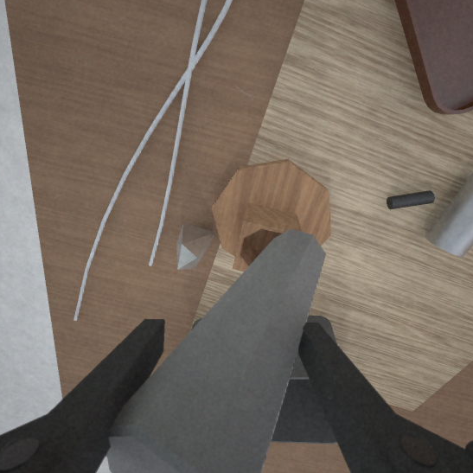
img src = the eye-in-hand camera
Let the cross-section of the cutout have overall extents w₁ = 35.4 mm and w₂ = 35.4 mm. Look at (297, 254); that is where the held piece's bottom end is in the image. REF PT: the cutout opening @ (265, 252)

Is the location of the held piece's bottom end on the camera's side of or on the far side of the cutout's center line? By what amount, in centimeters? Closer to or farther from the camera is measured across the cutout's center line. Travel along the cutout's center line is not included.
Camera's side, 0.6 cm
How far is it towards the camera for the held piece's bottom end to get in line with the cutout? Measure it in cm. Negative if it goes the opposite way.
-0.6
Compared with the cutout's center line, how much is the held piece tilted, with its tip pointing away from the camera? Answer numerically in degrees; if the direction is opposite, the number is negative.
9
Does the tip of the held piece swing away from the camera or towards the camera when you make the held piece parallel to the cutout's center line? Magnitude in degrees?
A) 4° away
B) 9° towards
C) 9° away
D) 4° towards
B
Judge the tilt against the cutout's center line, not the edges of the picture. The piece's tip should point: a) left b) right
a
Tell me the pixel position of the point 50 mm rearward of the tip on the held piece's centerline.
(271, 300)
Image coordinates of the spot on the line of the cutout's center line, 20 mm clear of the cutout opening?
(265, 269)
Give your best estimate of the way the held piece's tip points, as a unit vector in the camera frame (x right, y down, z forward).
[0.41, -0.28, 0.87]
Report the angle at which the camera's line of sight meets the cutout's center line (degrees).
32°
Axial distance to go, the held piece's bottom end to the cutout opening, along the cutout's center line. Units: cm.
1.5 cm
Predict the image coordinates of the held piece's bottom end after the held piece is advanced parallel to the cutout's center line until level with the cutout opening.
(294, 242)
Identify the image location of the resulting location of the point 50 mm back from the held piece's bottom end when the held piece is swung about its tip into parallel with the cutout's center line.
(310, 315)
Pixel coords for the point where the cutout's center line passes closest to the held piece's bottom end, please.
(265, 265)
